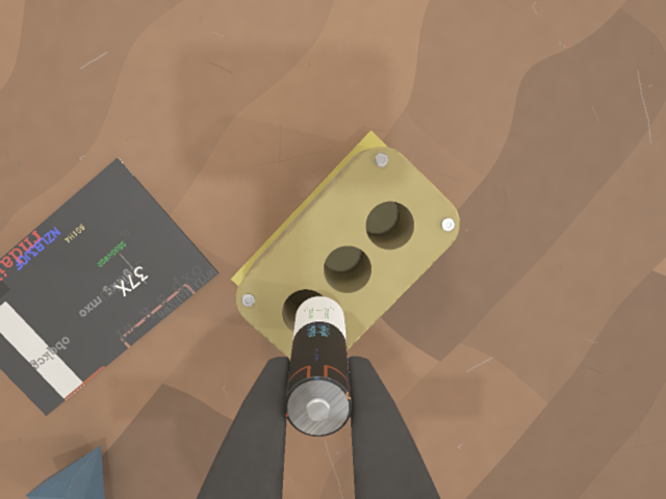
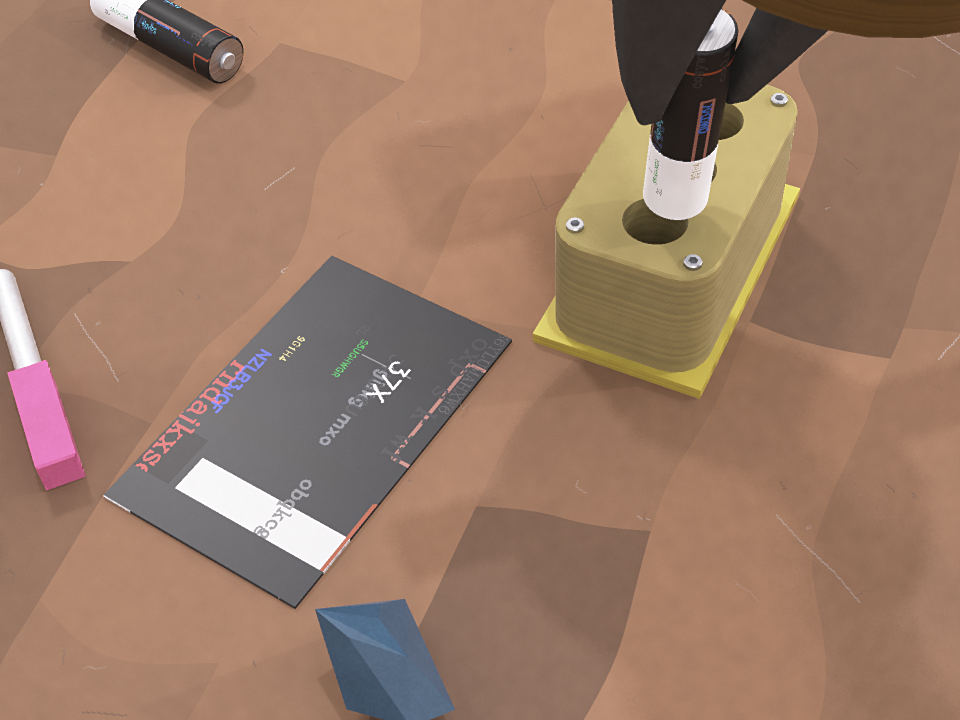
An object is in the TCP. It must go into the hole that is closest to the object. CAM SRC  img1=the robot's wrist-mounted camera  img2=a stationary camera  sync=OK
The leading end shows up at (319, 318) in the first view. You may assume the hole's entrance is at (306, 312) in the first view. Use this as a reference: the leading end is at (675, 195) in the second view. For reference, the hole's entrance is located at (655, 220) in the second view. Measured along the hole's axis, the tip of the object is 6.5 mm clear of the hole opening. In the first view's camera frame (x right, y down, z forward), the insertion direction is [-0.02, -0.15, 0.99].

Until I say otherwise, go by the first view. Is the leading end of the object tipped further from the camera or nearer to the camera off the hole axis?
nearer

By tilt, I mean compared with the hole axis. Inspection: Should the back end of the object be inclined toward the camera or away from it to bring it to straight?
The back end should be inclined 6° toward the camera.
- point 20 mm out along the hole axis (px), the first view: (304, 331)
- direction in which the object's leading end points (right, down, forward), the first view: [-0.01, -0.26, 0.97]
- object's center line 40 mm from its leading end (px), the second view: (695, 64)
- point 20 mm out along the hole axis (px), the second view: (660, 154)
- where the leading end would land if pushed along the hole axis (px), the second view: (673, 216)
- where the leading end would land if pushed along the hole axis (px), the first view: (319, 313)

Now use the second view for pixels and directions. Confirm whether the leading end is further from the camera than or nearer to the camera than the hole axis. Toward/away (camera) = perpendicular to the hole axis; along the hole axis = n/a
further

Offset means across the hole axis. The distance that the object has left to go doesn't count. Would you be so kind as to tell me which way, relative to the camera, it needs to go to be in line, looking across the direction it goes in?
Toward the camera
